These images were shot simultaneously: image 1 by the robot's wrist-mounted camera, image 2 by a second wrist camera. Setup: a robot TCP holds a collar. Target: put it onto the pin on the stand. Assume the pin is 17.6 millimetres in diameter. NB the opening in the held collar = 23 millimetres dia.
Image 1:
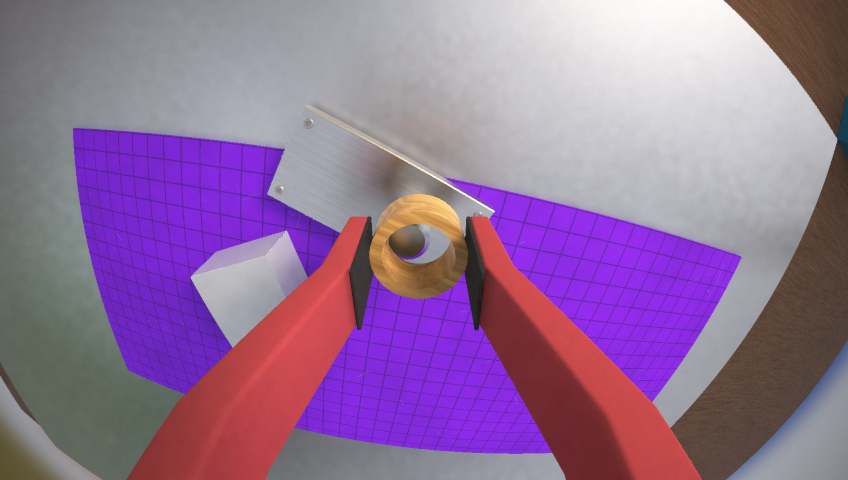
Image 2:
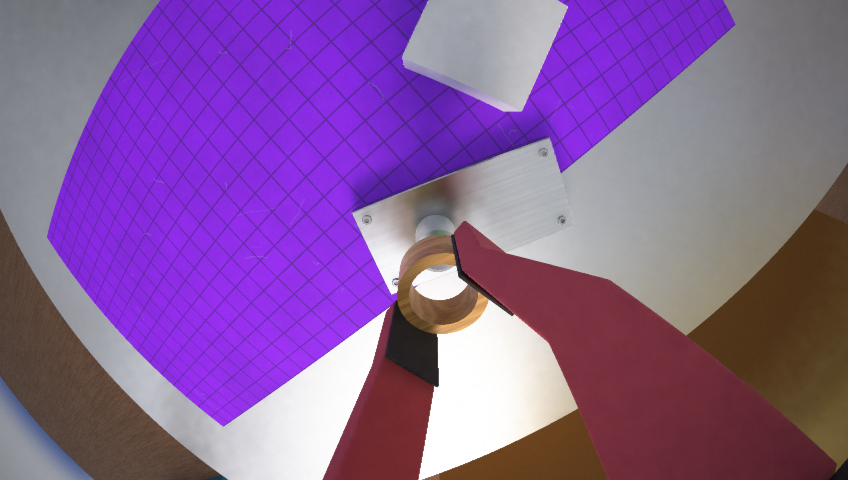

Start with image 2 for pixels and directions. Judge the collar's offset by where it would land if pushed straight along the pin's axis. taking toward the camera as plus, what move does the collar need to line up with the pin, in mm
+6.3 mm

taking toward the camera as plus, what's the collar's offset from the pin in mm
-6.3 mm

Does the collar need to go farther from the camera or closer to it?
Closer to the camera, by 6.3 mm.
